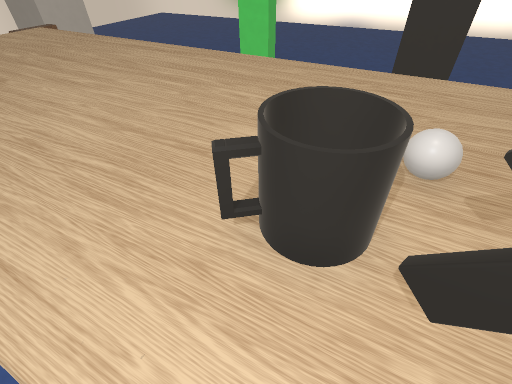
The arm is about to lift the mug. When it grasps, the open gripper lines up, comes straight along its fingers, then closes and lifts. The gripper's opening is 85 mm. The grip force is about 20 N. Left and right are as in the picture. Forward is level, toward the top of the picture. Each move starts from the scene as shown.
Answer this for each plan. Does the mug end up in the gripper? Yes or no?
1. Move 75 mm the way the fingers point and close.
No
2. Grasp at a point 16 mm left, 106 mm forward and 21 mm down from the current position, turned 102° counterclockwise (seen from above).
No
